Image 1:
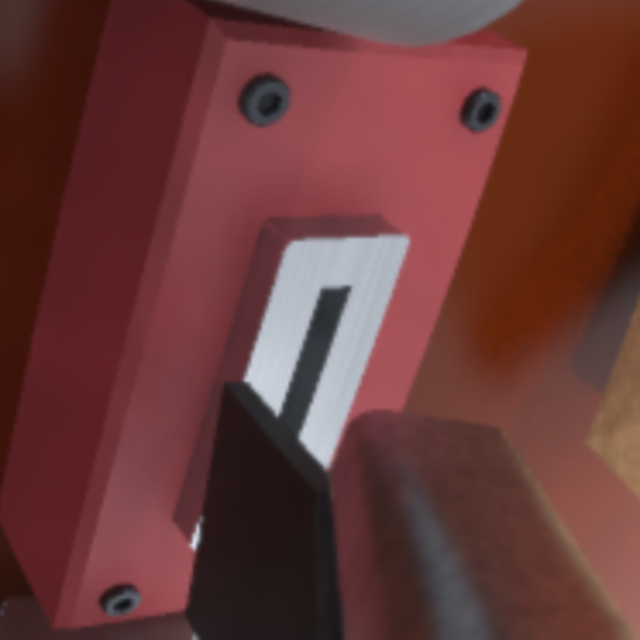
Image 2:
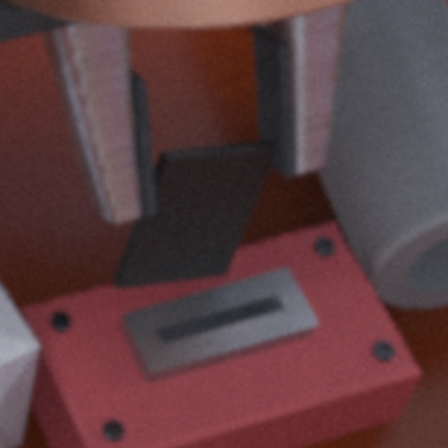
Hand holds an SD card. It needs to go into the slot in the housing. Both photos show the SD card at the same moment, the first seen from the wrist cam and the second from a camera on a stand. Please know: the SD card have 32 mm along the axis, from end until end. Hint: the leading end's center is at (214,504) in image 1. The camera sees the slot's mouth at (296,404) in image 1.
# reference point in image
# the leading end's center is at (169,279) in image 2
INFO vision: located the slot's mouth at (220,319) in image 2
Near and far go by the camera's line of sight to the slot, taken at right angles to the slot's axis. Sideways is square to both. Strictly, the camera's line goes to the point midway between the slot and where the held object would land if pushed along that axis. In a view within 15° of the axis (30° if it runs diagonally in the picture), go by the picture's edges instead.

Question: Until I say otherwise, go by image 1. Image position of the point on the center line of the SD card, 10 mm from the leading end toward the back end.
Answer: (255,566)

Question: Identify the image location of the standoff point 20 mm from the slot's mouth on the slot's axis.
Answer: (437,548)

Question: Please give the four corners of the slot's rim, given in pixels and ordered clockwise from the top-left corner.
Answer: (321,288), (352,285), (275,502), (246,508)

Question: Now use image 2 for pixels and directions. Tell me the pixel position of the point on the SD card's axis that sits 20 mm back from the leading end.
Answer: (201,198)

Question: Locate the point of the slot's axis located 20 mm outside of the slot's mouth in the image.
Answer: (243,262)

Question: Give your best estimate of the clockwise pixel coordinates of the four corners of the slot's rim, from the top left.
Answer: (155,329), (276,294), (284,309), (163,344)

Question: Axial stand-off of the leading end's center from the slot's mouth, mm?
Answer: 3.9 mm

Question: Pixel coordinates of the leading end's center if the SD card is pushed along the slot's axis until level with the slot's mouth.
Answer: (165,290)

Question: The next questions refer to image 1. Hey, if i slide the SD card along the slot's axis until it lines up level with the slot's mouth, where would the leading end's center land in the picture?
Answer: (193,476)

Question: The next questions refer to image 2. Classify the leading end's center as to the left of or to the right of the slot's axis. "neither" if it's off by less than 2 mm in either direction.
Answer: Left

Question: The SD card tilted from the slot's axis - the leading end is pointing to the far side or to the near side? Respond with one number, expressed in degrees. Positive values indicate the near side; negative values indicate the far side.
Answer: 18

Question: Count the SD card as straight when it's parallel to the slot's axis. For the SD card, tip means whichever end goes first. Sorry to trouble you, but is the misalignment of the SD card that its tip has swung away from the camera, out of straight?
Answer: No

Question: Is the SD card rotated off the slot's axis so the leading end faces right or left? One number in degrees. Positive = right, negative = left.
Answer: -1

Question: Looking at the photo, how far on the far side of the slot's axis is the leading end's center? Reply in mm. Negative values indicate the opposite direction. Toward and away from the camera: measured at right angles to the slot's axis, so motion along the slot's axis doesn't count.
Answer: 1.2
